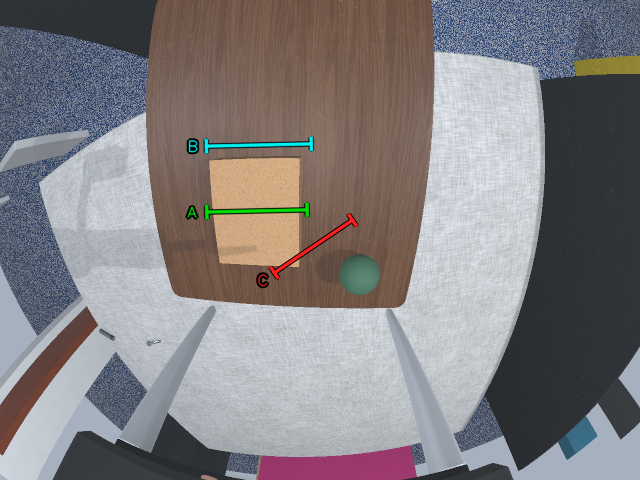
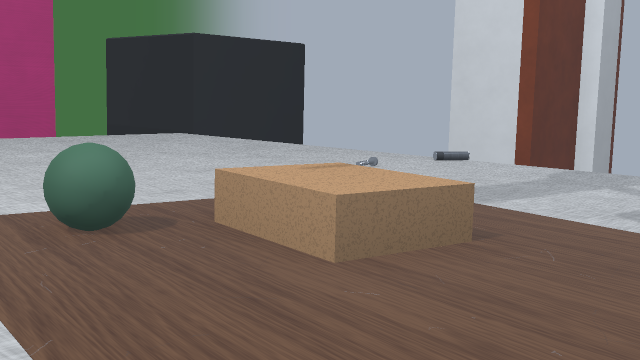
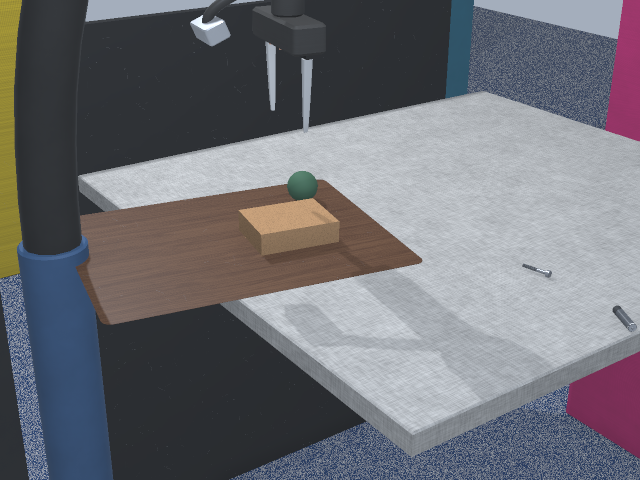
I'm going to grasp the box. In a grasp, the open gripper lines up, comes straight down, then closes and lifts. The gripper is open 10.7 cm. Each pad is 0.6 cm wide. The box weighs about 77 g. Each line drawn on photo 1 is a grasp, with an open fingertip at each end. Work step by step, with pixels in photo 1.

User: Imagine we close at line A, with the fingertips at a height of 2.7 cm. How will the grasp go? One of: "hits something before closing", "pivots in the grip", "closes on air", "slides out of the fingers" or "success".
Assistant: Open fingertips: (206, 212) and (307, 209)
Way in: clear.
The fingers overlap it by 0.4 cm from their tips.
Width at the pads: 8.9 cm
Once gripped, the pads press on it head-on.
Weight: about 77 g
Center of mass: (257, 211), 0.4 cm horizontally from the middle of where it's gripped
The pads can hold that.
Answer: success
